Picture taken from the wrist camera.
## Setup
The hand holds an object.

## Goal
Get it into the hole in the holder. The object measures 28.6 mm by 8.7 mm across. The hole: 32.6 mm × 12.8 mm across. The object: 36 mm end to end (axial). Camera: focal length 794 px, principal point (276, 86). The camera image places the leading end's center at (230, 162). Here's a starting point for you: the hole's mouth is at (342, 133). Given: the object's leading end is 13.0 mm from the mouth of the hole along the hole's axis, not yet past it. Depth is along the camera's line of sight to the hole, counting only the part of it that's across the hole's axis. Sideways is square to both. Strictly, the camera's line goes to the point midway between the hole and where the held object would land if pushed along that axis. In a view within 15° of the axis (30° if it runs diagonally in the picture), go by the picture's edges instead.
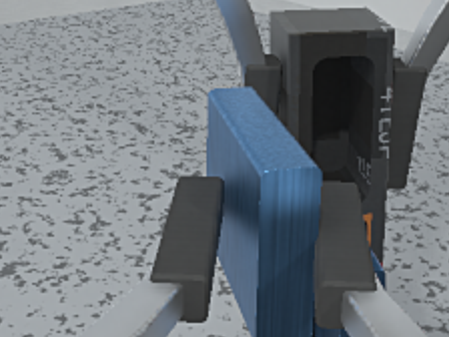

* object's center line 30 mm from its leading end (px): (275, 241)
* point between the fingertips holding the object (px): (267, 197)
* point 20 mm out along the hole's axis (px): (370, 173)
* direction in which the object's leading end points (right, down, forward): [-0.28, -0.30, 0.91]
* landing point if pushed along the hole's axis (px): (221, 136)

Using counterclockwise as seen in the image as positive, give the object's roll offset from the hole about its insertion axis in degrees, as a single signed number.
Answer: -2

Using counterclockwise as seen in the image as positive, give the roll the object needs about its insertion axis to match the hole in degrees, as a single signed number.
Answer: 2

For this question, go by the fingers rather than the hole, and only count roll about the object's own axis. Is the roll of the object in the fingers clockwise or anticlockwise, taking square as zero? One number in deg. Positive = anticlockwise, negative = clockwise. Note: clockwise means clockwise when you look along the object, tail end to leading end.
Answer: 0

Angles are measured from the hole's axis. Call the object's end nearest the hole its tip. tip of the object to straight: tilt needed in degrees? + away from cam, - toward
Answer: +3°

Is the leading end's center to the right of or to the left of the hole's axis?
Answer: left

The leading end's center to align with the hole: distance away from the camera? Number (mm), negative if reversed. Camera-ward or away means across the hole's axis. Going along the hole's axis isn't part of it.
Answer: 11.7

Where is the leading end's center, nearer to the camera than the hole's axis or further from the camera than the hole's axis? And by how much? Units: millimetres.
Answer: nearer, 11.7 mm
